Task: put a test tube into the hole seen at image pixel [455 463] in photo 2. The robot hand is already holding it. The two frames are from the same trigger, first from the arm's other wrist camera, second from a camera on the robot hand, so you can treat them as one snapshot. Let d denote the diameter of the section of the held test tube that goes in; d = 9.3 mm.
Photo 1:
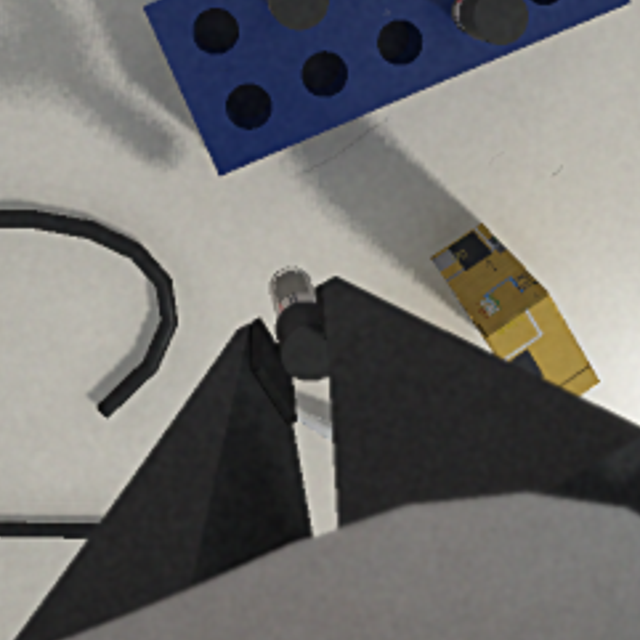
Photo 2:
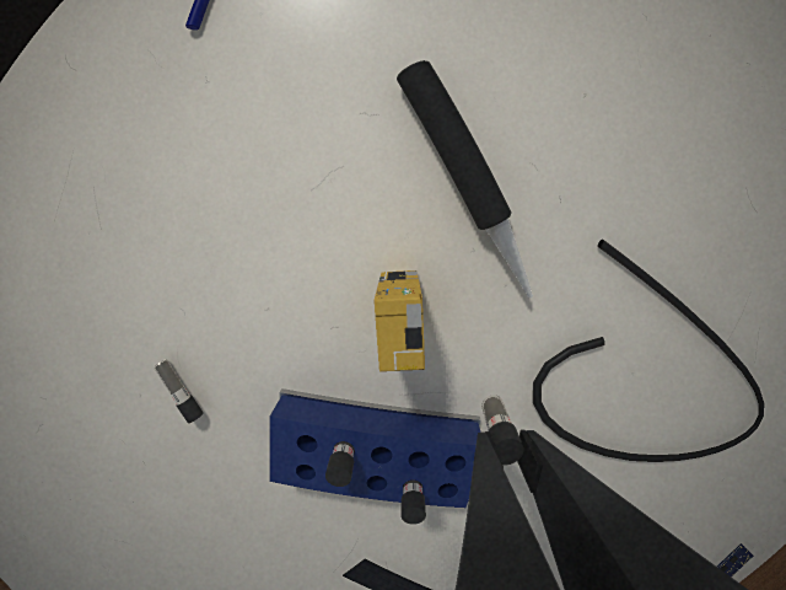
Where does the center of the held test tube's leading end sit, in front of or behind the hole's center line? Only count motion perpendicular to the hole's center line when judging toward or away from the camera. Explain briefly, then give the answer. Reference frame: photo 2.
Tip at (492, 403), hole at (455, 463)
Gap along the axis ≈ 7.7 mm
Pushed straight in, it lands at (488, 395)
Its miss has a component of 55.8 px toward the viewer
Scale that way ≈ 1.78 px/mm
Offset = 55.8 / 1.78 = 31.3 mm
So: In front

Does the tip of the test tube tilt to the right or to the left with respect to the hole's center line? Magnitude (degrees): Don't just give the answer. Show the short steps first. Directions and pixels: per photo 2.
Tip at (492, 403)
30 mm back along its center line: (504, 442)
If it were straight, that would be at (508, 442)
The difference has a component of 3.3 px to the left
At about 2.78 px/mm, that's 3.3 / 2.78 = 1.2 mm
Its rear end leans asin(1.2 / 30) = 2° that way, so its tip points to the right
So: 2° right

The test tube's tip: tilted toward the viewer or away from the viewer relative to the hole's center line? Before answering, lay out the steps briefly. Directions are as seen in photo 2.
If it were straight, the test tube would be seen about 31° from end-on
It's seen about 29° from end-on
Its rear end leans 31 - 29 = 2° toward the viewer, so its tip points away from the viewer
So: Away
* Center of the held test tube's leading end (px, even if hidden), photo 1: (290, 285)
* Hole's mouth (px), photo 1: (248, 106)
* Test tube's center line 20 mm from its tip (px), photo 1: (301, 319)
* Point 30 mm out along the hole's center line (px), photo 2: (463, 505)
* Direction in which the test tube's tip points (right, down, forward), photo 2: [0.07, -0.22, 0.97]
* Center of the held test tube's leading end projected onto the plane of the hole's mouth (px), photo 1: (288, 274)

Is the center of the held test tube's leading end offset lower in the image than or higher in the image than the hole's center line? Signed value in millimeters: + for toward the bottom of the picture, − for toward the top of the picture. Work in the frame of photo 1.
37.9

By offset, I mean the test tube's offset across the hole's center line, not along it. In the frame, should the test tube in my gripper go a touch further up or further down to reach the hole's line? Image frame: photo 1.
up
